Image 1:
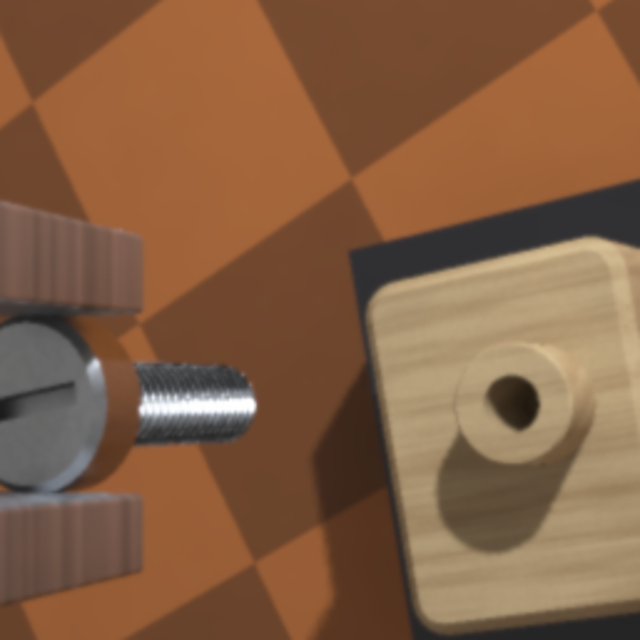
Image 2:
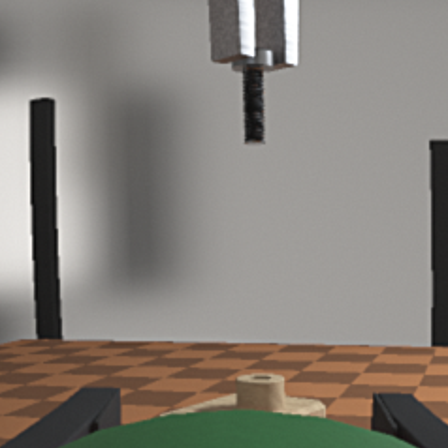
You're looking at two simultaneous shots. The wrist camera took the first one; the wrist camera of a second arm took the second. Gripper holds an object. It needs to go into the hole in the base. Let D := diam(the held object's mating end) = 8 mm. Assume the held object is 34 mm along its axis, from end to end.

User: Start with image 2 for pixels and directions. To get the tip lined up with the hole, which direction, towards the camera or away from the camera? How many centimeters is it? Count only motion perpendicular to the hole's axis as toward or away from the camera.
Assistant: 0.0 cm
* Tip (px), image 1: (222, 403)
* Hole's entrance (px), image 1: (511, 404)
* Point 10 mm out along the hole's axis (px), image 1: (486, 404)
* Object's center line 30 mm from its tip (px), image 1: (51, 404)
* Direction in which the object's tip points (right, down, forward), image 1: [0.50, 0.00, 0.86]
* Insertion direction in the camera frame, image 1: [0.50, 0.00, 0.86]
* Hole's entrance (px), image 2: (260, 377)
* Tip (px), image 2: (254, 143)
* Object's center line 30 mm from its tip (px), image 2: (252, 62)
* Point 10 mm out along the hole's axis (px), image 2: (259, 350)
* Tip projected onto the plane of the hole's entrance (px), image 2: (259, 377)
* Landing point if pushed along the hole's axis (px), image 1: (511, 404)
